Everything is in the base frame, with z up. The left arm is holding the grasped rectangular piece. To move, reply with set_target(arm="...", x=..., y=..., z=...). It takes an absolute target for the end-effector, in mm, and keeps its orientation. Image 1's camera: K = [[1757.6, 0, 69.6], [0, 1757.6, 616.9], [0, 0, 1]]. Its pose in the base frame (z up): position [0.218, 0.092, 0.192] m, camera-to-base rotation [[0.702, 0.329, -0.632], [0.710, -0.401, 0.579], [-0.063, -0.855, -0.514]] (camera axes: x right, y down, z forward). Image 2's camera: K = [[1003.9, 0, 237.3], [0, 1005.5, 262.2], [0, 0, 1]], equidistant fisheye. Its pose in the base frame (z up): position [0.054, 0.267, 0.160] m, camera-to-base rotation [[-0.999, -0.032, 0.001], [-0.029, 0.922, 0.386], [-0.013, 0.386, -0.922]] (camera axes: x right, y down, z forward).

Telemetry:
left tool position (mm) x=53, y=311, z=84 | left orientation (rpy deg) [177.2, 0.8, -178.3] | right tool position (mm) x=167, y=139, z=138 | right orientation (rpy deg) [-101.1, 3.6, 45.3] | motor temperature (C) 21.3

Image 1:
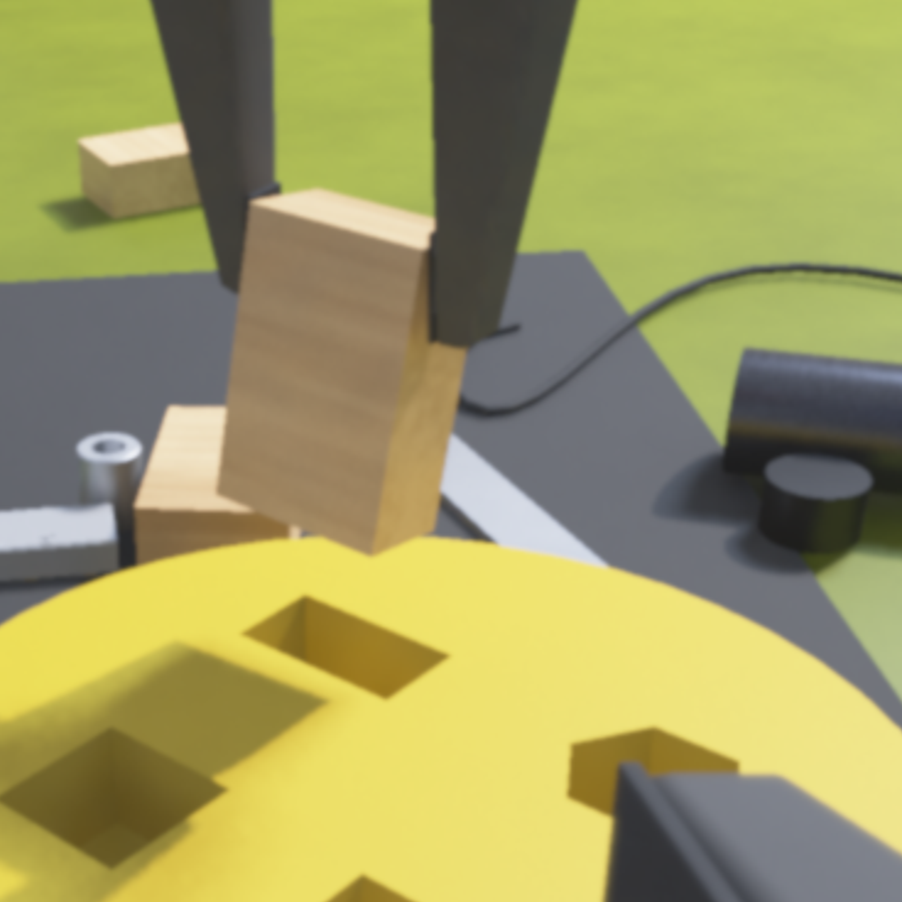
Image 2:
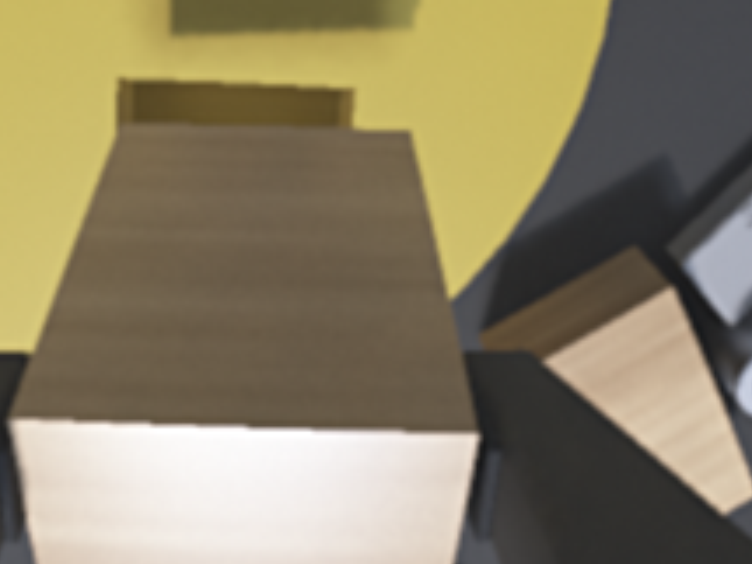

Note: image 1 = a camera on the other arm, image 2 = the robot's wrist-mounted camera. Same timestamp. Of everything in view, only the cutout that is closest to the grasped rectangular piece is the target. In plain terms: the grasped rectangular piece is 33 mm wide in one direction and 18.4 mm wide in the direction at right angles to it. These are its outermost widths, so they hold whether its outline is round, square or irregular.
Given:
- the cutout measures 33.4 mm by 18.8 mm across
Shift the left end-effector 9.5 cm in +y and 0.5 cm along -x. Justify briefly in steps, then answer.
Now at x=53, y=311, z=84
Move by x=-5, y=95, z=0
x: 53 - 5 = 48
y: 311 + 95 = 406
z: 84 + 0 = 84
Final answer: set_target(arm="left", x=48, y=406, z=84)
